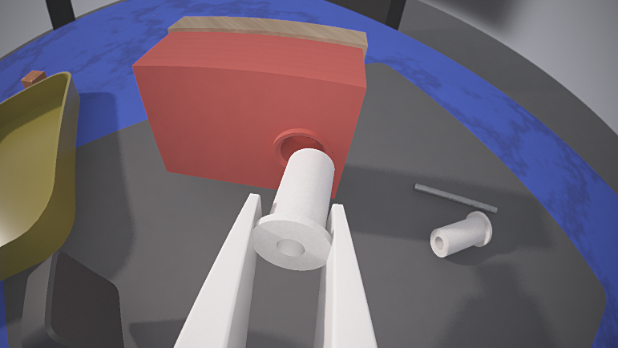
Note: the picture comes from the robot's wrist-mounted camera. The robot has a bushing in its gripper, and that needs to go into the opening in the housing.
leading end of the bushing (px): (311, 168)
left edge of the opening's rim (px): (279, 152)
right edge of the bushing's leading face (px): (334, 172)
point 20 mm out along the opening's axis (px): (292, 202)
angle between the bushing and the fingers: 16°
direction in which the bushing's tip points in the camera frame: [0.17, -0.65, 0.74]
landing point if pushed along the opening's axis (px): (314, 147)
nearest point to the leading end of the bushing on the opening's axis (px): (297, 175)
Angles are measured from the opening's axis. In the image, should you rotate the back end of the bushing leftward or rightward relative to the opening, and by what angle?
Rightward, 4°
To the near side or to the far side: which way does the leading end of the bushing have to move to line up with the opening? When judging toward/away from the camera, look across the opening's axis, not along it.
far side
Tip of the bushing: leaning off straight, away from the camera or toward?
Away
